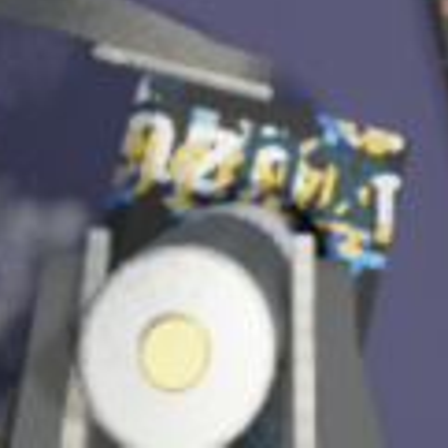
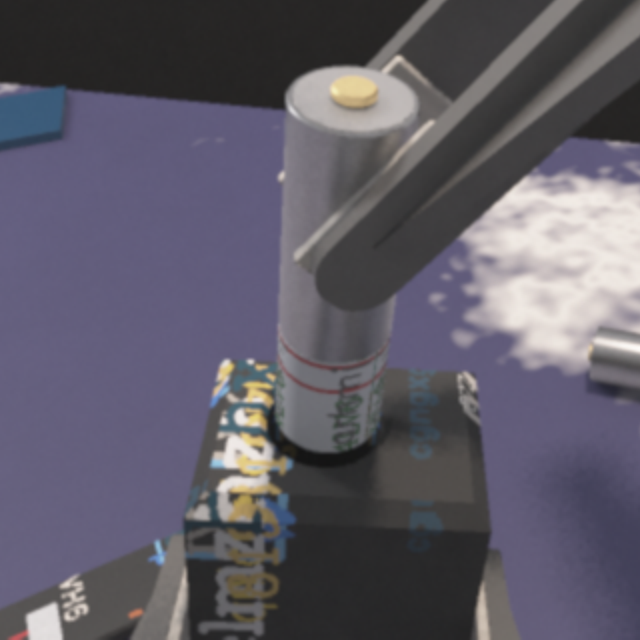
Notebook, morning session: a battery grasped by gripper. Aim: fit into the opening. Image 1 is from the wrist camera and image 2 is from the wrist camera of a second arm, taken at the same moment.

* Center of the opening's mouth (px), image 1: (251,278)
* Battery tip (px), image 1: (231,279)
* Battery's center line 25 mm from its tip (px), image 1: (208,309)
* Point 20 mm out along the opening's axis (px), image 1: (257,300)
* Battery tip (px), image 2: (328,410)
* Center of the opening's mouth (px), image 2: (326,416)
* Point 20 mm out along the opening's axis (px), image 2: (332,303)
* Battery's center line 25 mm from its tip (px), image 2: (339,273)
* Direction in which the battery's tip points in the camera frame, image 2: [-0.11, 0.82, 0.56]
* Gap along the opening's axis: 3.2 mm
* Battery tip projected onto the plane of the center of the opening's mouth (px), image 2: (327,427)
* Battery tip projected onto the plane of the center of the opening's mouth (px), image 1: (230,275)
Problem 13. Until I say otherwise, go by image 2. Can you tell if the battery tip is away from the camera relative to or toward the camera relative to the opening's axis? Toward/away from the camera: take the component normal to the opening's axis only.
Toward
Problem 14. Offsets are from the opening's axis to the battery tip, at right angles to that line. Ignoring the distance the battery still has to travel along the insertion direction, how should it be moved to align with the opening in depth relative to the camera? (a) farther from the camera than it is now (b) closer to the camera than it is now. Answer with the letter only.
a
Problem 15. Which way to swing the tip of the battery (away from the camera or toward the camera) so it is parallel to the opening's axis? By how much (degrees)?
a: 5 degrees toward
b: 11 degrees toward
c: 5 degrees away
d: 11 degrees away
a
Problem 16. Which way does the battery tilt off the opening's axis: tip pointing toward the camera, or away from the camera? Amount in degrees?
Away, 5 degrees
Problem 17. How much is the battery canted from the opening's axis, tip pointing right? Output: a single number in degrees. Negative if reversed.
-1
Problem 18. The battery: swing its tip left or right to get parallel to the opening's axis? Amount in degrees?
Right, 1 degree
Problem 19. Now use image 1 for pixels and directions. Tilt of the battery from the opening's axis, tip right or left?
Right
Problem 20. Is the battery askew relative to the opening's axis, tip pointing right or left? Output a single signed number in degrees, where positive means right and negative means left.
5
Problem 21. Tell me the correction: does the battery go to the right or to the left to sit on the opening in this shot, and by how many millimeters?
To the right, 2.2 millimeters
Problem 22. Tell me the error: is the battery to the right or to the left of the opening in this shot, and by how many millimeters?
To the left, 2.2 millimeters
